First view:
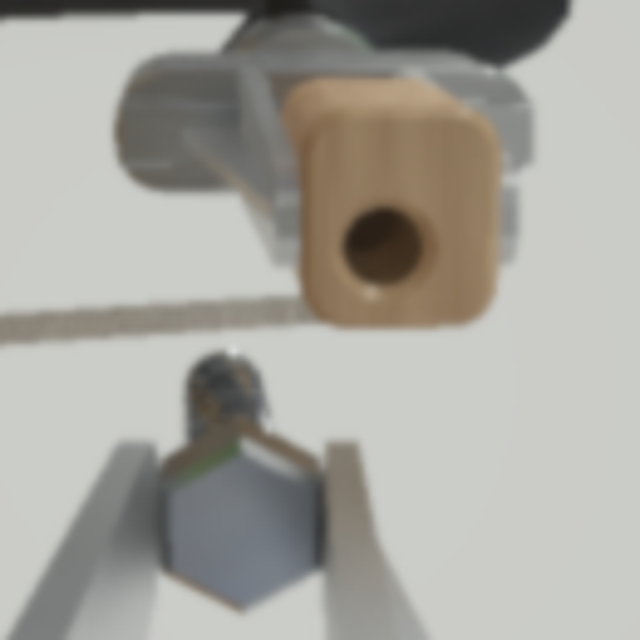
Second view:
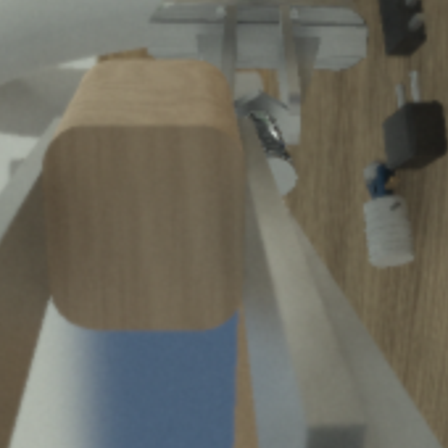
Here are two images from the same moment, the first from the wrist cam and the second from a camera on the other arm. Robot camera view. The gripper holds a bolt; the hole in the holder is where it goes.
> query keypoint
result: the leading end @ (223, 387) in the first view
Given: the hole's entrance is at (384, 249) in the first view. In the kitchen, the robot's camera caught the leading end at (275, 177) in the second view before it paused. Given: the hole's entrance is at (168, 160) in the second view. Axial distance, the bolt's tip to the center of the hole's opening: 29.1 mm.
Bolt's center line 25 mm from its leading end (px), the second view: (266, 149)
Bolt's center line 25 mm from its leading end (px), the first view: (230, 440)
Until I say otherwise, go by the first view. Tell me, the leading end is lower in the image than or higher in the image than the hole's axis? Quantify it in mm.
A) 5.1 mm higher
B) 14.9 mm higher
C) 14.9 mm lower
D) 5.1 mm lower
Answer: C
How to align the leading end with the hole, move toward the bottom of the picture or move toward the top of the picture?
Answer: Up
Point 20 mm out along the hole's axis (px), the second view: (170, 134)
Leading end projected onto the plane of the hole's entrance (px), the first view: (217, 339)
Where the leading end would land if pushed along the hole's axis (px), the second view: (287, 220)
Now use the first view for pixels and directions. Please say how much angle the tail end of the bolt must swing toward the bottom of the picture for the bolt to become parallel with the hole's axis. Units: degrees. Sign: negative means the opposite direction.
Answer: 0
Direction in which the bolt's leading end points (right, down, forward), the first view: [-0.06, -0.28, 0.96]
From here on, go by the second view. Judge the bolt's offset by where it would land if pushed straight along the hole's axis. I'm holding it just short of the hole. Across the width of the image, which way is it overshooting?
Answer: To the right.
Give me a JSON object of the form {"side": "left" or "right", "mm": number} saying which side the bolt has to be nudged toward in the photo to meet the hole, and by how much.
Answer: {"side": "left", "mm": 25.2}
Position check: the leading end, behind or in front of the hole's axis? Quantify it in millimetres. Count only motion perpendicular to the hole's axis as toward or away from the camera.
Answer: 18.4 mm behind
